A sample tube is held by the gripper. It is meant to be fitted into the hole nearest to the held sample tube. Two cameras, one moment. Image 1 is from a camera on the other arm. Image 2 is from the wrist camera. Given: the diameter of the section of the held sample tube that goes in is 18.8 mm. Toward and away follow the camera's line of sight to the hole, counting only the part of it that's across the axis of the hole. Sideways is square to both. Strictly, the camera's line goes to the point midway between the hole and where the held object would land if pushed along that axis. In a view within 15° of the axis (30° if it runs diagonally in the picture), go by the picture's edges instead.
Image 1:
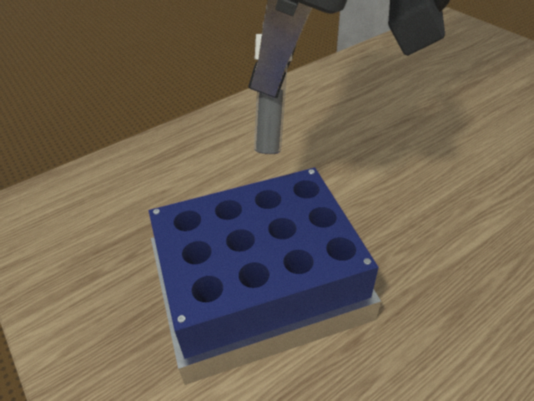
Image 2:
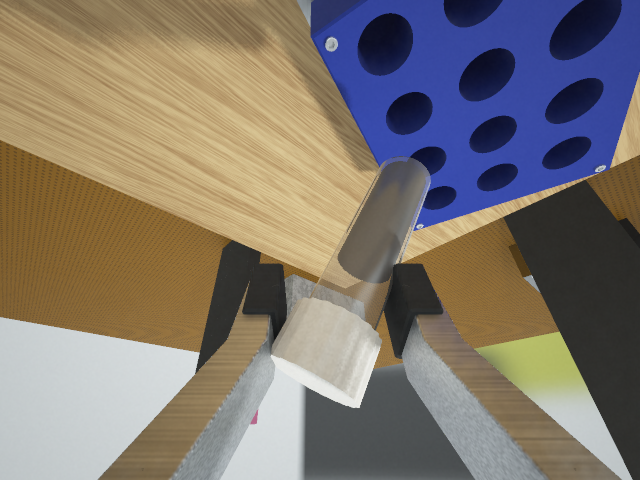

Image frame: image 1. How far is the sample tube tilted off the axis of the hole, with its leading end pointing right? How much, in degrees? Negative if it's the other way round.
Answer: -6

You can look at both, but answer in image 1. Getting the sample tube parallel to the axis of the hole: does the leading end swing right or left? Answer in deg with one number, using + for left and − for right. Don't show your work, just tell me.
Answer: -6

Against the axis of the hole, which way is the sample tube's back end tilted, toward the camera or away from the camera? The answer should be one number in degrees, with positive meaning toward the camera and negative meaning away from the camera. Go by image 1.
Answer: -26

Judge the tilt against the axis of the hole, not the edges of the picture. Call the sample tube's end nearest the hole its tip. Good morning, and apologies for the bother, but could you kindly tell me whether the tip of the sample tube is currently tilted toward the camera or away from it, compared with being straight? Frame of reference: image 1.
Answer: Toward

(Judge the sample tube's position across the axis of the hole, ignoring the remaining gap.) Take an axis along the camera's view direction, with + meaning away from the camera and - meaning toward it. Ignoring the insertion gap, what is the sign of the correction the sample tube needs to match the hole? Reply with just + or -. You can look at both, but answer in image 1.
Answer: -

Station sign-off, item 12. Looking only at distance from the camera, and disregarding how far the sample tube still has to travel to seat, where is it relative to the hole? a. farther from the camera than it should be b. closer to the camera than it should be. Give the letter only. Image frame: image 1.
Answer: a
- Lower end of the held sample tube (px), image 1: (267, 151)
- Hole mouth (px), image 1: (268, 199)
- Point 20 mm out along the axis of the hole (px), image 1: (267, 179)
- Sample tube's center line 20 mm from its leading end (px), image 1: (269, 122)
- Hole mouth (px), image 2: (408, 114)
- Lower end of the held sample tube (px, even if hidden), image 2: (404, 177)
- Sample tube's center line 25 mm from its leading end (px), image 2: (381, 225)
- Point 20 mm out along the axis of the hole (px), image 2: (418, 143)
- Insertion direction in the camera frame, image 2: [0.00, -0.82, 0.57]
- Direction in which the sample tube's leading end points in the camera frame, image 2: [0.44, -0.74, 0.51]
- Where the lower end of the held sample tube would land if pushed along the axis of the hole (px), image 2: (388, 117)
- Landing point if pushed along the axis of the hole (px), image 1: (269, 191)
